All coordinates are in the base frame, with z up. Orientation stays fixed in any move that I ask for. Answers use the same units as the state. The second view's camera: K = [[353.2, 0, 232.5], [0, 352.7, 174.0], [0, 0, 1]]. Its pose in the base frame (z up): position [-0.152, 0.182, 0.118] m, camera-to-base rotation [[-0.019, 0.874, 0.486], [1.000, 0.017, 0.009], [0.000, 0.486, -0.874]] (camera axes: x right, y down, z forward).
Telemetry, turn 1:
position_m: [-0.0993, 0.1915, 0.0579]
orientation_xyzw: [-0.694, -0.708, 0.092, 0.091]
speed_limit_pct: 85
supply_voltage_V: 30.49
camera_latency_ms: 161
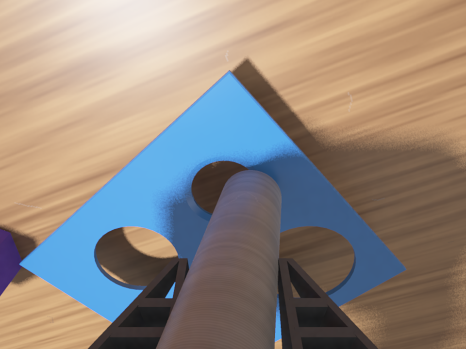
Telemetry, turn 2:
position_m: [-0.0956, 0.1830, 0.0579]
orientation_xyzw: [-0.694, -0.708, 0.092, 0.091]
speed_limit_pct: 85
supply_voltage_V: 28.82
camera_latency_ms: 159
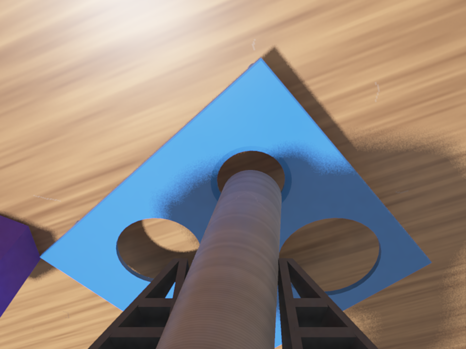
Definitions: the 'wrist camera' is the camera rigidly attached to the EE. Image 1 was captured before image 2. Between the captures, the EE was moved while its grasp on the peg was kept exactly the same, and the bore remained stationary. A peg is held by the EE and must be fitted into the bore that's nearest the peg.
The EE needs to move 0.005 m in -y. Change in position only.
[0.0000, -0.0050, 0.0000]

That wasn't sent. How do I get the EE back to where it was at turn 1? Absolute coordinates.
[-0.0993, 0.1915, 0.0579]

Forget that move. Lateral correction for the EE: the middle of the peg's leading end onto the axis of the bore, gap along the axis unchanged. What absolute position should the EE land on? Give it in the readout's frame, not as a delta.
[-0.0991, 0.1828, 0.0579]
